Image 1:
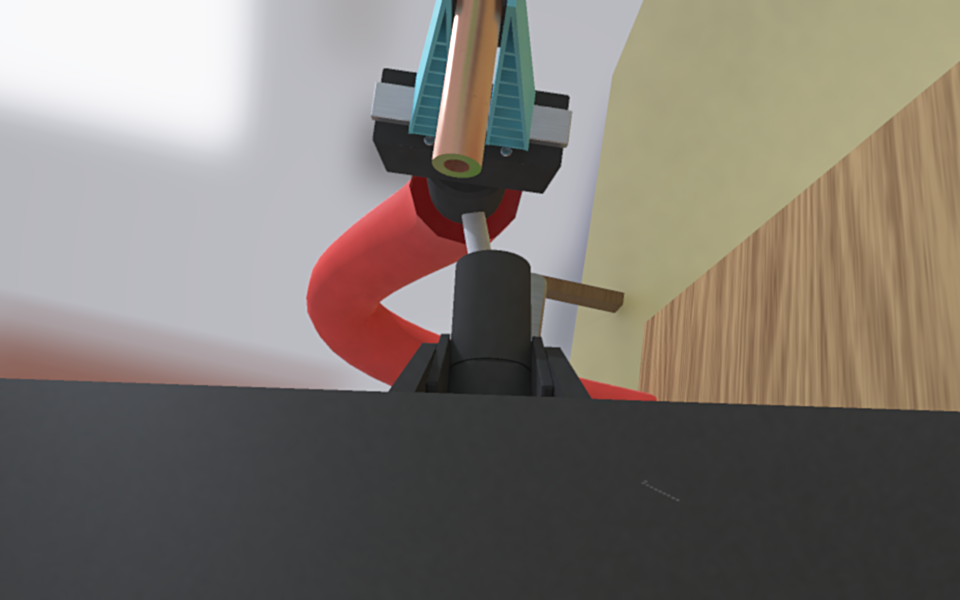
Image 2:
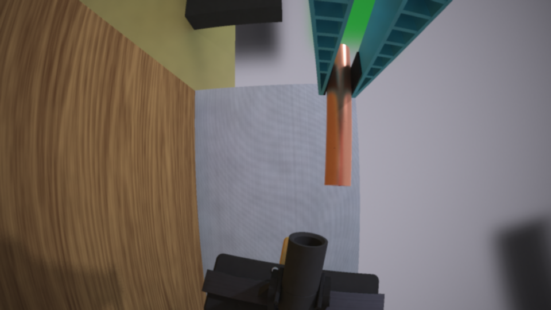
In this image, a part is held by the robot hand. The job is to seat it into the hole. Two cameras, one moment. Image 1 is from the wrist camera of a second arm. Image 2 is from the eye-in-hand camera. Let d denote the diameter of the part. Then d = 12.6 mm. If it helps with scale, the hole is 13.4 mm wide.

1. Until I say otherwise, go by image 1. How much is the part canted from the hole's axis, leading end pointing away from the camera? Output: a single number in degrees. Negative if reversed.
+12
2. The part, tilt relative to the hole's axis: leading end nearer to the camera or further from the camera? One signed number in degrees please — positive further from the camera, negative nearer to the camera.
+12
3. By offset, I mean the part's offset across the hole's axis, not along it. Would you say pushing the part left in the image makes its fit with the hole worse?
Yes
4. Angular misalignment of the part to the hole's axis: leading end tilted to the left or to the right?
left
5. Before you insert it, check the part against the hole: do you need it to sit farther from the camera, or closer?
Farther
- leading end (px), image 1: (456, 166)
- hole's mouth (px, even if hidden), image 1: (493, 268)
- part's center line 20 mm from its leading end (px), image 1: (466, 97)
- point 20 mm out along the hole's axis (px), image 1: (495, 201)
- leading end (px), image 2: (337, 185)
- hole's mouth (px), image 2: (308, 239)
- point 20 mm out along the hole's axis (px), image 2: (315, 198)
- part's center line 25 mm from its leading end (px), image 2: (339, 133)
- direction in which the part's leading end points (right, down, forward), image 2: [-0.06, 0.99, -0.13]
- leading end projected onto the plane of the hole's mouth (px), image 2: (328, 236)
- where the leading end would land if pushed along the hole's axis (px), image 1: (450, 253)
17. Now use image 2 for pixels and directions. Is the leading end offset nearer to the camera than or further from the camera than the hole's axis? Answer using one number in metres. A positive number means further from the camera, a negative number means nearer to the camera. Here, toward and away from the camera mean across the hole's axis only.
+0.0077
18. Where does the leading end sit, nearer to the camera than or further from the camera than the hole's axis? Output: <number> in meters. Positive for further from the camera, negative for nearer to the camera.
+0.0077
